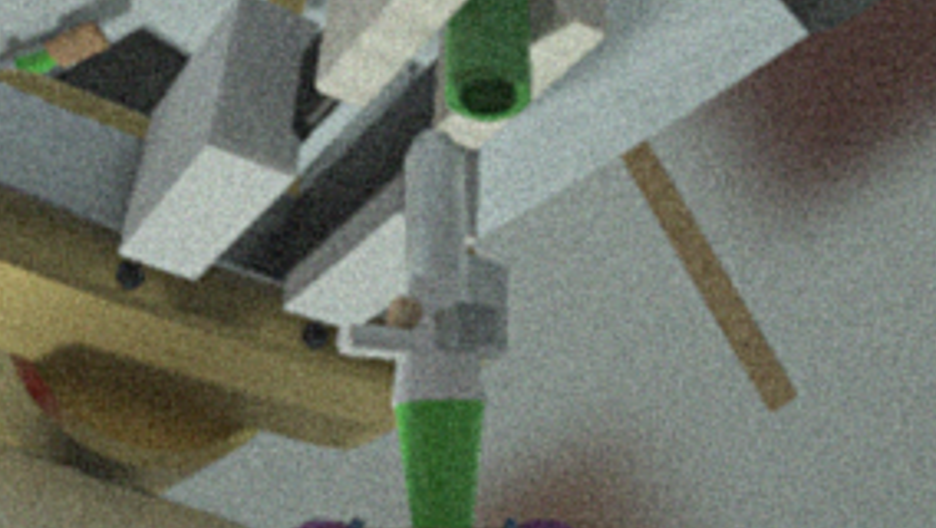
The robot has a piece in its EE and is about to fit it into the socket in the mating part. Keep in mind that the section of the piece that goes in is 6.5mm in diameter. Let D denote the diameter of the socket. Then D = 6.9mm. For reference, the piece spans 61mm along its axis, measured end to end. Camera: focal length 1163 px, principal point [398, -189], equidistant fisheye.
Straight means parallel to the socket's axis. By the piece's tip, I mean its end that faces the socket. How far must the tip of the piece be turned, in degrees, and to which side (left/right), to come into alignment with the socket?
3 degrees, right
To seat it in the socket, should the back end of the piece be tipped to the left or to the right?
left
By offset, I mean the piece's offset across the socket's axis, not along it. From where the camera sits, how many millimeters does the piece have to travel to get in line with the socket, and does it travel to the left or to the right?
6.1 mm, to the right
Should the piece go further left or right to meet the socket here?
right
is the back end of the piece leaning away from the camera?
yes
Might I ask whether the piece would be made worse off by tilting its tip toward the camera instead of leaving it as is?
Yes
